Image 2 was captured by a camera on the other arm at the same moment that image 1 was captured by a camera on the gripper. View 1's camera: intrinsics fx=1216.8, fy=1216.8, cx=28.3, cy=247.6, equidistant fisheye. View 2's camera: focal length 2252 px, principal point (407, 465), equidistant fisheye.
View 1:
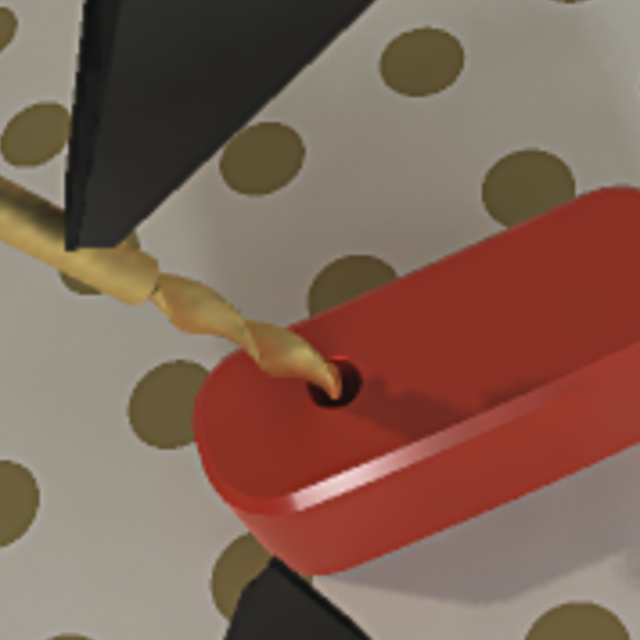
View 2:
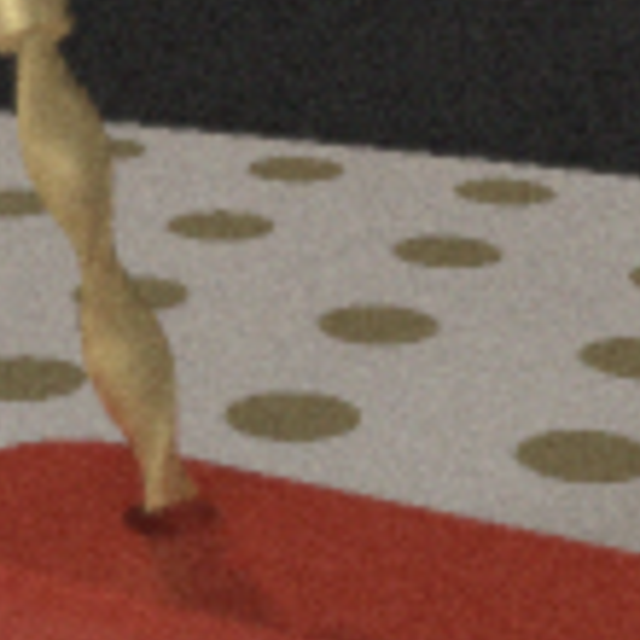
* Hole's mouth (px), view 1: (334, 382)
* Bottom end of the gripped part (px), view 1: (332, 380)
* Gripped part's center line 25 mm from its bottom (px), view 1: (199, 311)
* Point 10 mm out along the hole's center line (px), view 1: (317, 350)
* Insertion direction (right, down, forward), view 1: [0.42, 0.50, 0.76]
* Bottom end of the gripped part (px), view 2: (172, 502)
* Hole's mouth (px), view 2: (175, 516)
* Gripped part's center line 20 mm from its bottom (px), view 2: (89, 230)
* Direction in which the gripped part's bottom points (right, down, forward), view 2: [0.29, 0.96, 0.05]
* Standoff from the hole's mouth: 1 mm
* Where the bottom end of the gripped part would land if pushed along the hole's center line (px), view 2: (172, 517)
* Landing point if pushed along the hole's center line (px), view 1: (333, 384)
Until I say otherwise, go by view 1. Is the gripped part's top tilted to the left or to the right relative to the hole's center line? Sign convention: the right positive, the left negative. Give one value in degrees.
-24
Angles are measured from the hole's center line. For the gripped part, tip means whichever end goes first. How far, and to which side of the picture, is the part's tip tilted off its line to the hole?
24° to the right
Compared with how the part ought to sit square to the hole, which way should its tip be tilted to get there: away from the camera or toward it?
Away from the camera
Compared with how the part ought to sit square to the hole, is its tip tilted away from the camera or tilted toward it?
Toward it
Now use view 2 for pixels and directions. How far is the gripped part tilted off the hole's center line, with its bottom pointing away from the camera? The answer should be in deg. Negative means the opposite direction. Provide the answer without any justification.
-21
